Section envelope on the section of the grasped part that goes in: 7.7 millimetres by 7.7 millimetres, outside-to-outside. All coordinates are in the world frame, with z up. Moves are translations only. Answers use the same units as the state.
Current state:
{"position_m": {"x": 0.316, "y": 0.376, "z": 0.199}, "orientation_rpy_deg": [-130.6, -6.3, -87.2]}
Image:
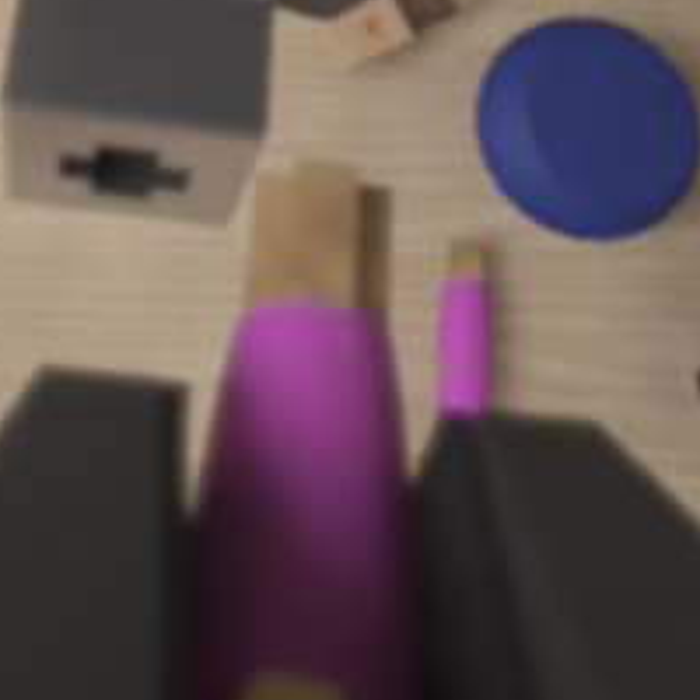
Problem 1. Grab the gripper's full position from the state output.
{"x": 0.316, "y": 0.376, "z": 0.199}
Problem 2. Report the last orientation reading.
[-130.6, -6.3, -87.2]
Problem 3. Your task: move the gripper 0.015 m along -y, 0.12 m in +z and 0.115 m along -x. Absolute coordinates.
{"x": 0.201, "y": 0.361, "z": 0.319}
